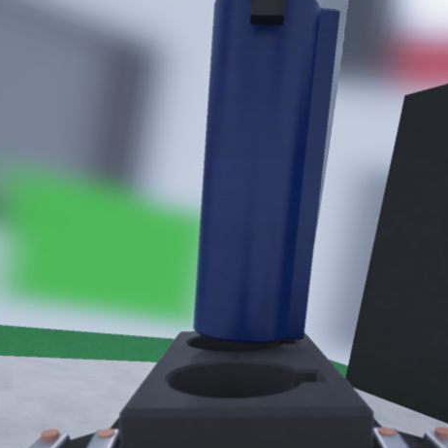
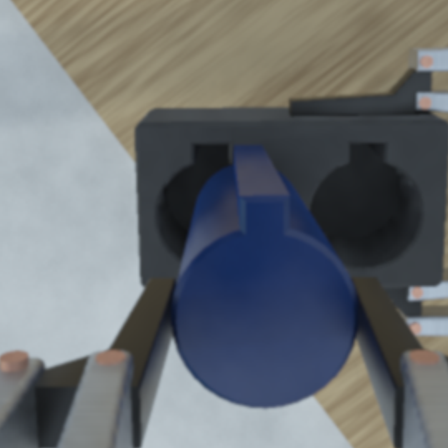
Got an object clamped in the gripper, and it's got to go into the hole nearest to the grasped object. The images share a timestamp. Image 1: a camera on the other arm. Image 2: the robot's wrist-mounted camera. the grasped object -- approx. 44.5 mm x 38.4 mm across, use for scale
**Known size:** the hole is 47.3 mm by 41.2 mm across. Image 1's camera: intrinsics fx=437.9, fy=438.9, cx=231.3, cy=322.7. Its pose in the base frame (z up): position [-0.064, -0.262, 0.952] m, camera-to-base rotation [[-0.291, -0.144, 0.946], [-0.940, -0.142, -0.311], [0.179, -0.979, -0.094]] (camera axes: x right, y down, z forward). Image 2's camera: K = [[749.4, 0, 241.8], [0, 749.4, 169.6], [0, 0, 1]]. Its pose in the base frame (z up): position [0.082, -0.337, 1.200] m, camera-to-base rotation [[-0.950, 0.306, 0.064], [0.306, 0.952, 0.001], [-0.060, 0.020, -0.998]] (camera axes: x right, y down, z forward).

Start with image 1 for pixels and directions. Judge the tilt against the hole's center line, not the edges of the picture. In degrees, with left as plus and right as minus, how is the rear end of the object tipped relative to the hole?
-5°
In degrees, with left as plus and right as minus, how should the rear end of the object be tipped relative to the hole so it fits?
+5°
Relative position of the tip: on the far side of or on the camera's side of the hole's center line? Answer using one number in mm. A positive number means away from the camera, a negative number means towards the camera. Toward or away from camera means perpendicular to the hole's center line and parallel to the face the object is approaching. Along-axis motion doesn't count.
-13.1
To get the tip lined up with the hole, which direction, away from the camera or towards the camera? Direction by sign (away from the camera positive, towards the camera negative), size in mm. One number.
13.1
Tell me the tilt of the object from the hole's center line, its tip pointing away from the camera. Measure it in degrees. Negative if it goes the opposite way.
1
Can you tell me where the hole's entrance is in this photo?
(235, 340)
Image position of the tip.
(239, 333)
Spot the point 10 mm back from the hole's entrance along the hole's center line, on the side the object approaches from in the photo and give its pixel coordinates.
(235, 318)
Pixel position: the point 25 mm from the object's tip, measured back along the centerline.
(245, 271)
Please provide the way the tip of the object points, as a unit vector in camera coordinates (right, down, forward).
[-0.08, 0.98, 0.17]
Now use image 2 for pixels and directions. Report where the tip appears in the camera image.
(248, 215)
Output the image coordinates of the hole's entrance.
(212, 216)
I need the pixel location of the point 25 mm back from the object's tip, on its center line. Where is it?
(250, 228)
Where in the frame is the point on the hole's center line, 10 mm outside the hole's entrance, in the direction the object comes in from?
(211, 224)
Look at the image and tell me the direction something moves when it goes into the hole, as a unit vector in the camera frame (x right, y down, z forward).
[0.00, -0.21, 0.98]
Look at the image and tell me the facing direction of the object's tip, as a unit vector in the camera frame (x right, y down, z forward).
[-0.02, -0.12, 0.99]
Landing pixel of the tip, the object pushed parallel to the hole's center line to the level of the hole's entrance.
(248, 211)
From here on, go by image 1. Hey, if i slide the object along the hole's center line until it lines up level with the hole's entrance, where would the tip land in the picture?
(240, 347)
